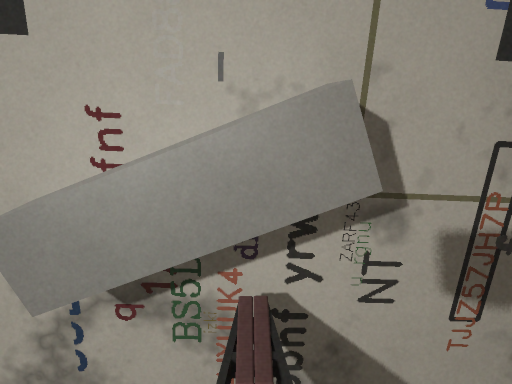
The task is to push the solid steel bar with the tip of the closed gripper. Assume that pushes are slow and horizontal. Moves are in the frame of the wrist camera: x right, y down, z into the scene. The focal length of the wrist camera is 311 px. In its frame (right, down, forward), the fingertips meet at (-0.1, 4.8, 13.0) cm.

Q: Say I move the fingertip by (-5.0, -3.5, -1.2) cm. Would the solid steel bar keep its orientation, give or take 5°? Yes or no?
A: No
